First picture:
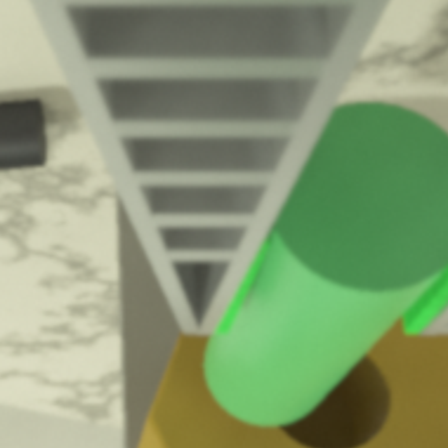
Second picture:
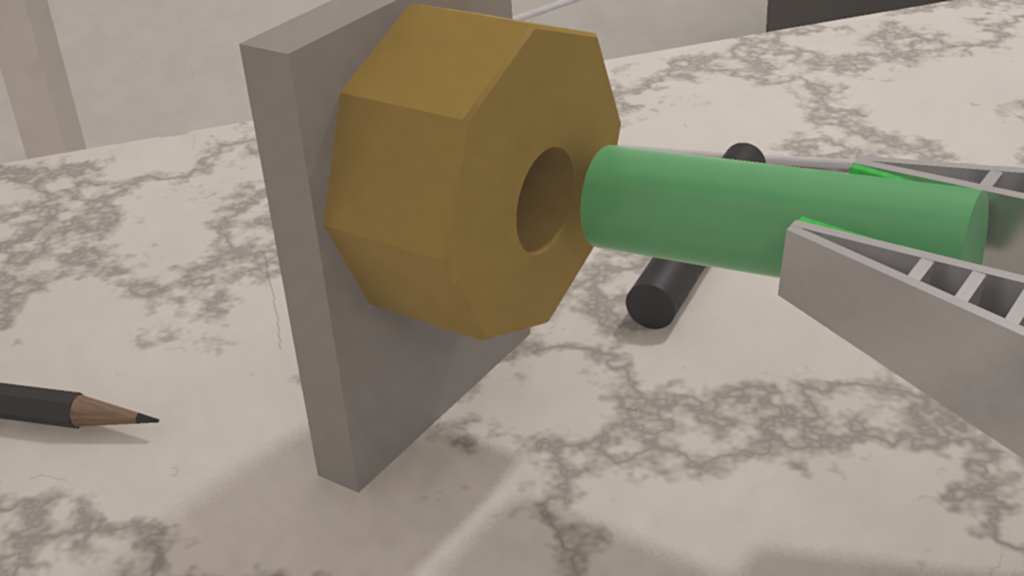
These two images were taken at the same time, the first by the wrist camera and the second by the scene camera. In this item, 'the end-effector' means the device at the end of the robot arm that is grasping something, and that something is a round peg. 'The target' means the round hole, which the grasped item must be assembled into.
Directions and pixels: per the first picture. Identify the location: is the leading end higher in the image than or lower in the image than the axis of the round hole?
higher

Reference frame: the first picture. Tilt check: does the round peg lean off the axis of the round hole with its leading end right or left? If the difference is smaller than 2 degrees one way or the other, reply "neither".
right

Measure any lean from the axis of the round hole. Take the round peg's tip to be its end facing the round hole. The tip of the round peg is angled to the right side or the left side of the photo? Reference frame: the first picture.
It is angled to the right side.

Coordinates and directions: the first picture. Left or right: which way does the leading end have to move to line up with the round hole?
right

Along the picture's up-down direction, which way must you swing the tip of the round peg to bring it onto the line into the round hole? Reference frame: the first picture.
Downward

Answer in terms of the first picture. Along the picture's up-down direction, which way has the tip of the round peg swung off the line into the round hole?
Upward

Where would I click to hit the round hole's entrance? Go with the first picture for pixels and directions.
[328, 392]

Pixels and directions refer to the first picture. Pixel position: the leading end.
[266, 365]

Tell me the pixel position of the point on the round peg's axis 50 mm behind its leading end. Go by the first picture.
[322, 273]

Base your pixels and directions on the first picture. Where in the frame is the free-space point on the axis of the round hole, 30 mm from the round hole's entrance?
[374, 336]

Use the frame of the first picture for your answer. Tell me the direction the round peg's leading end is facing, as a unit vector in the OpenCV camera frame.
[0.08, 0.23, 0.97]

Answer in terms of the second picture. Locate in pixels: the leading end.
[605, 196]

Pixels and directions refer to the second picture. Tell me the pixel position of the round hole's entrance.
[546, 201]

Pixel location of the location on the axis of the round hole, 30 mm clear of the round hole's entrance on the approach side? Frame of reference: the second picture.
[675, 233]

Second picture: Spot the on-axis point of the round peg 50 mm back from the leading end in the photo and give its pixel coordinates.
[834, 229]

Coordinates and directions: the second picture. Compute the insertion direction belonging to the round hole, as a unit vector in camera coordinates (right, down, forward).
[-0.84, -0.25, 0.49]

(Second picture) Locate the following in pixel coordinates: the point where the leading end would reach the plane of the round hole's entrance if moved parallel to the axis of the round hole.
[576, 189]

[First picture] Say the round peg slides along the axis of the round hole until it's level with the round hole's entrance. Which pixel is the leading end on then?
[259, 377]
